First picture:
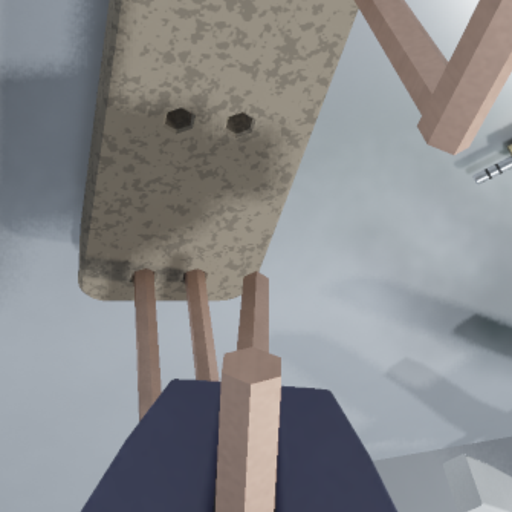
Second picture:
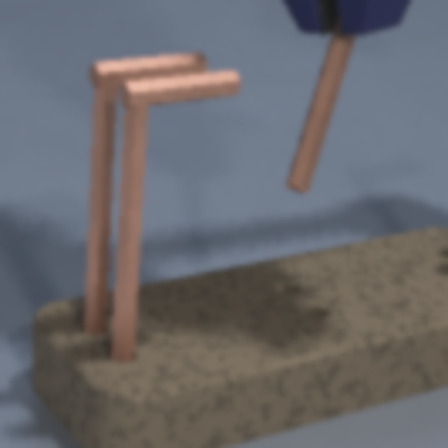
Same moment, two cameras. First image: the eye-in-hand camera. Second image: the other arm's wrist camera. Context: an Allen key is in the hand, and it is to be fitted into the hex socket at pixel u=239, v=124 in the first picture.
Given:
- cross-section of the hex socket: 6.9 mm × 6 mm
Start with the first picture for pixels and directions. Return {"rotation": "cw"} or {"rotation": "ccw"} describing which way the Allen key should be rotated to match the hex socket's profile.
{"rotation": "cw"}
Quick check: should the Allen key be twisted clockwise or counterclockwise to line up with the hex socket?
clockwise
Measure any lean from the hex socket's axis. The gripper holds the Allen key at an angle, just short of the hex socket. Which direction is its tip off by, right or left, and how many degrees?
Right, 6 degrees
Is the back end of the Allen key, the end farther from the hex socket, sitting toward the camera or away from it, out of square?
Toward the camera
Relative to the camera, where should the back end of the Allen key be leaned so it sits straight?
Away from the camera
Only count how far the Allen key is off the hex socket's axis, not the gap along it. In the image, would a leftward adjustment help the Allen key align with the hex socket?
No
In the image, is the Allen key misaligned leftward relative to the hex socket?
Yes
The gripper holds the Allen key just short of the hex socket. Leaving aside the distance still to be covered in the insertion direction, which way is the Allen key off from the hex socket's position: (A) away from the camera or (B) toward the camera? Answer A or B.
A
